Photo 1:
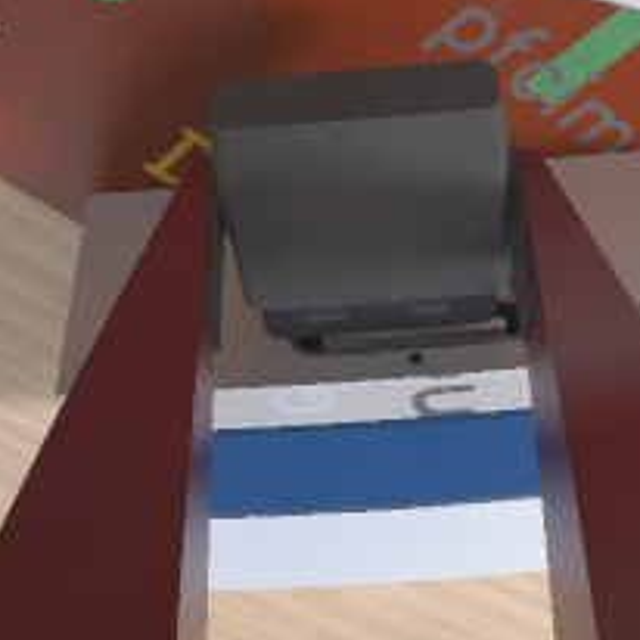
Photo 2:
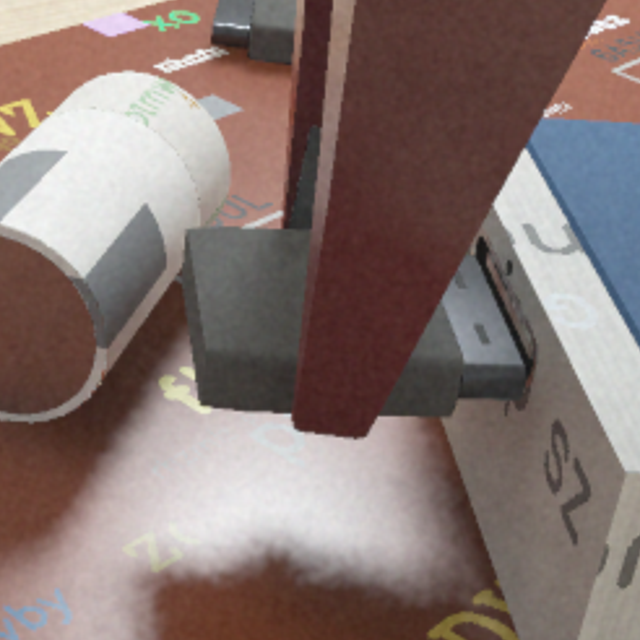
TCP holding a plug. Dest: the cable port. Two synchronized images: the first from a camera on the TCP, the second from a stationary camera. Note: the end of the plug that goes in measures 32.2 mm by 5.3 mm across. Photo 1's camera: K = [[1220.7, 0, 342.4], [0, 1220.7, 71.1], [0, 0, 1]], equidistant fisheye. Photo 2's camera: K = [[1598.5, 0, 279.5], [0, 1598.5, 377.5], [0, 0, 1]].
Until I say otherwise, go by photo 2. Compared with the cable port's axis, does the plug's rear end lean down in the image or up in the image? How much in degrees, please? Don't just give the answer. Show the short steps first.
Leading end at (496, 323)
30 mm back along its center line: (278, 315)
If it were straight, that would be at (278, 316)
The difference has a component of 0.3 px up in the image
At about 7.52 px/mm, that's 0.3 / 7.52 = 0.0 mm
Its rear end leans asin(0.0 / 30) = 0° that way
Answer: 0°

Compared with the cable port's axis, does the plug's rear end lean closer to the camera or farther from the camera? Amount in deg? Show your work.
Leading end at (496, 323)
30 mm back along its center line: (278, 315)
If it were straight, that would be at (278, 316)
The difference has a component of 0.0 px closer to the camera
At about 1.22 px/mm, that's 0.0 / 1.22 = 0.0 mm
Its rear end leans asin(0.0 / 30) = 0° that way
Answer: 0°

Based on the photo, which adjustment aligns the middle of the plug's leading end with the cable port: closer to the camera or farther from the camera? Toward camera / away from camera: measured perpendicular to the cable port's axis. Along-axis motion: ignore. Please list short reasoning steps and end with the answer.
Photo 2: leading end at (496, 323), cable port at (502, 303)
Photo 1: leading end at (380, 317), cable port at (413, 326)
Let g be the gap along the axis, d the offset away from photo 2's camera, and s the offset downward in photo 2
s ≈ 2.8 mm
In photo 2 it looks 0.8 mm out along the axis: 0.95 g + 0.3 d = 0.8
In photo 1 it looks -4.5 mm across the axis (right is positive): 0.87 d - 0.5 s = -4.5
Solving: g = 2.0 mm, d = -3.6 mm
Answer: farther
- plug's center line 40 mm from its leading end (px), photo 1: (354, 103)
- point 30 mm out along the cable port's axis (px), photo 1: (400, 176)
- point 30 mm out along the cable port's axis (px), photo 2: (289, 295)
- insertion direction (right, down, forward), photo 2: [0.99, 0.03, 0.16]
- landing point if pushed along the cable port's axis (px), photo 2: (509, 324)
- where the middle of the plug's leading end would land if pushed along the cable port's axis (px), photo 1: (381, 326)
